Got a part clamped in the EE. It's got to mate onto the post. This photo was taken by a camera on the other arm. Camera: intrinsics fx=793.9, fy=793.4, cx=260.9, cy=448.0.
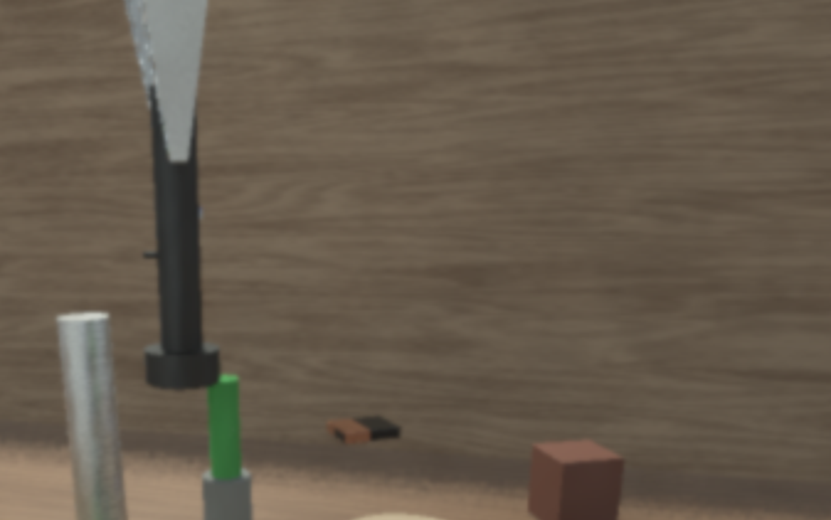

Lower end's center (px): (183, 381)
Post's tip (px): (222, 378)
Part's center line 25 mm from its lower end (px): (179, 289)
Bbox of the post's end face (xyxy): [206, 375, 238, 381]
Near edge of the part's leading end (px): (182, 390)
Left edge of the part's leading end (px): (145, 382)
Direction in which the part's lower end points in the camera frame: [0.01, 0.95, 0.30]
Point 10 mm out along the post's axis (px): (221, 343)
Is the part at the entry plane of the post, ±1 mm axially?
Yes
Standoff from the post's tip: 1 mm
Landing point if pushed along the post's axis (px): (183, 384)
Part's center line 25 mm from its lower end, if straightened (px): (178, 289)
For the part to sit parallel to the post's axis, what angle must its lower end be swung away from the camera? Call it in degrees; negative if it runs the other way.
-1
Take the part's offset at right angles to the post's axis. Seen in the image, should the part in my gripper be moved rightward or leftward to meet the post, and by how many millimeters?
Rightward, 11 mm
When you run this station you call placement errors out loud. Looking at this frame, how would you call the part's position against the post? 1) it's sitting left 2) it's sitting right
1
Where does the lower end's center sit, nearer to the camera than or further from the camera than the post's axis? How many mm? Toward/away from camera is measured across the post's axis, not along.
Unclear from this view: somewhere between 10 mm nearer and 5 mm further. I'd look again from closer, or from another side.
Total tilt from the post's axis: 1°
